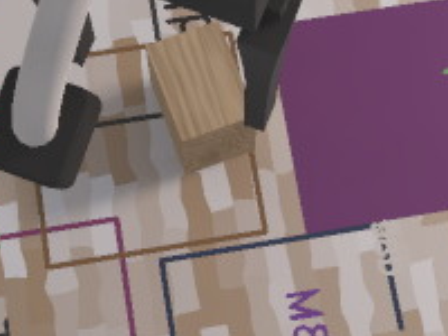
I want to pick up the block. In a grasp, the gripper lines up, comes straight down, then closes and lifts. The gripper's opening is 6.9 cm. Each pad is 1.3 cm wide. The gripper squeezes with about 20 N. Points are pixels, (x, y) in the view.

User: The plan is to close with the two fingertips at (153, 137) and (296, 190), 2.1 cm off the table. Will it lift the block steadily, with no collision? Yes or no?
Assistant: No
